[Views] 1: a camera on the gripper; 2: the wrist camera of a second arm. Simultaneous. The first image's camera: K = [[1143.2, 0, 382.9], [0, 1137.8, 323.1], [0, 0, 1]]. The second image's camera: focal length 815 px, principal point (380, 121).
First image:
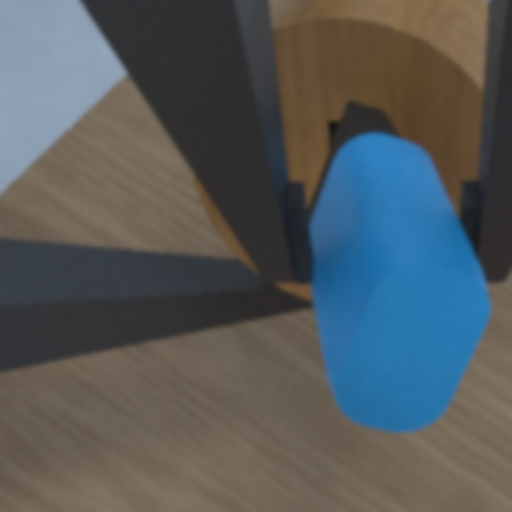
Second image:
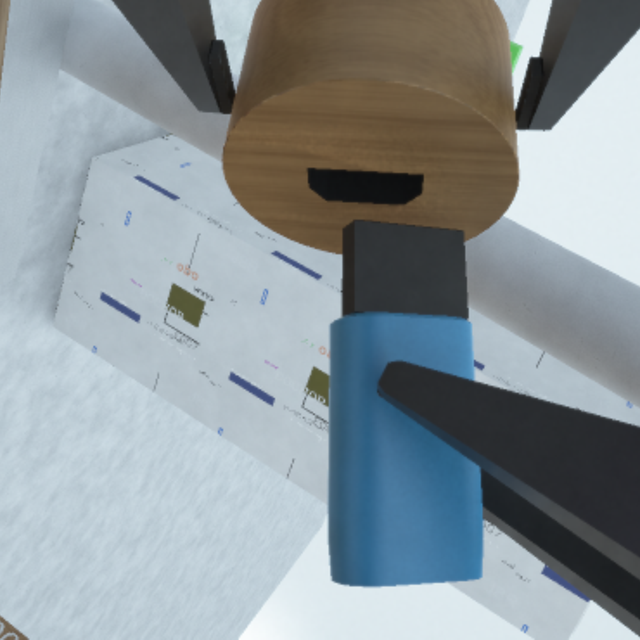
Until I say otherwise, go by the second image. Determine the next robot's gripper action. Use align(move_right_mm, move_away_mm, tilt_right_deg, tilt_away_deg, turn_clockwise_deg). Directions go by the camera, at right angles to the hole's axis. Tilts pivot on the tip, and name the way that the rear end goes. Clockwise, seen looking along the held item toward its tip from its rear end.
align(-6.7, -0.8, -4, -17, -21)
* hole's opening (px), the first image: (360, 180)
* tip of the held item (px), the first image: (354, 168)
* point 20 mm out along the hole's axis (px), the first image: (337, 241)
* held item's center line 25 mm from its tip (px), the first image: (376, 238)
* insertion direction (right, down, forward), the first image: [0.16, -0.57, 0.81]
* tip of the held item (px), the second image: (399, 231)
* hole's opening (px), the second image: (365, 187)
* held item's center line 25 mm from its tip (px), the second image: (402, 376)
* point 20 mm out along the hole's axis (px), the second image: (357, 282)
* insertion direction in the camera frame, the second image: [0.05, -0.76, 0.65]
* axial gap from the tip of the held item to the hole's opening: 9 mm
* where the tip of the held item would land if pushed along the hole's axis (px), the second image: (400, 192)
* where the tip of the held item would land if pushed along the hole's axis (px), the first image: (364, 144)

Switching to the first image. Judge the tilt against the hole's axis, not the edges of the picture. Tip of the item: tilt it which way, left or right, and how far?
14.8° to the right

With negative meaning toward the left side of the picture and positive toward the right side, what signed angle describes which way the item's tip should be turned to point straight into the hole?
+14.8°
